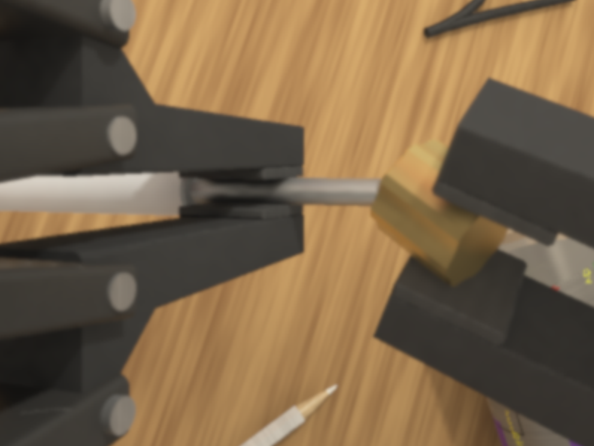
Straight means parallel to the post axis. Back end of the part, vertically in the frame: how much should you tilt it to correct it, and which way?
32°, up

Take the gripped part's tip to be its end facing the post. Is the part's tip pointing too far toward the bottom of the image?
No

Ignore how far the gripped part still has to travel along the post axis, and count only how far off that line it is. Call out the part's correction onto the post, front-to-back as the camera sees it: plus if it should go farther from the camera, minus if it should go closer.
+31.4 mm

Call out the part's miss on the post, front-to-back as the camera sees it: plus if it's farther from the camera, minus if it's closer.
-31.4 mm

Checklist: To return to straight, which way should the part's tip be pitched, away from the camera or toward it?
The tip should be pitched 15° toward the camera.

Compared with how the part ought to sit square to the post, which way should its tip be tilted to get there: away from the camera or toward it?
Toward it

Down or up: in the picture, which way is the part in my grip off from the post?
up

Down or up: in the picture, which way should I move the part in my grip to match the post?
down
